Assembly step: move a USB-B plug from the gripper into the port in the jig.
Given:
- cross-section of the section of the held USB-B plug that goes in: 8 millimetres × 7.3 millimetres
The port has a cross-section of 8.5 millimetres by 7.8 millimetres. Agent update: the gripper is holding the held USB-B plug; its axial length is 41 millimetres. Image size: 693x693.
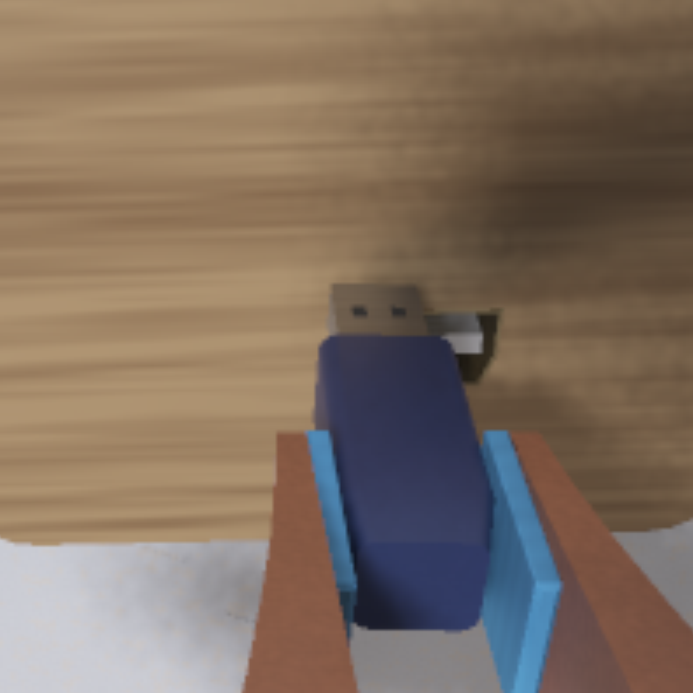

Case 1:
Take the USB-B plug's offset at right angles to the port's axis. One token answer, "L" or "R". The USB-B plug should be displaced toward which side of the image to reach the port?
R

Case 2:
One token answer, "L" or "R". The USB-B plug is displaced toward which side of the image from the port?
L

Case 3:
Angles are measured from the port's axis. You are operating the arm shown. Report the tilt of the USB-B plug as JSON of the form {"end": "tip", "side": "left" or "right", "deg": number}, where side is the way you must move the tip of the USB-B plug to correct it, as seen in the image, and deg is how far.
{"end": "tip", "side": "left", "deg": 2}

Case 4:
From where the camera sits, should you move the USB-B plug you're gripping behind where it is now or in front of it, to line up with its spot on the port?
Behind

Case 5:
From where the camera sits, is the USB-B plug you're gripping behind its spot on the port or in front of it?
In front

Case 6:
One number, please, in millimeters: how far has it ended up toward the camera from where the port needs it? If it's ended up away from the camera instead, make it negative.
+7.1 mm
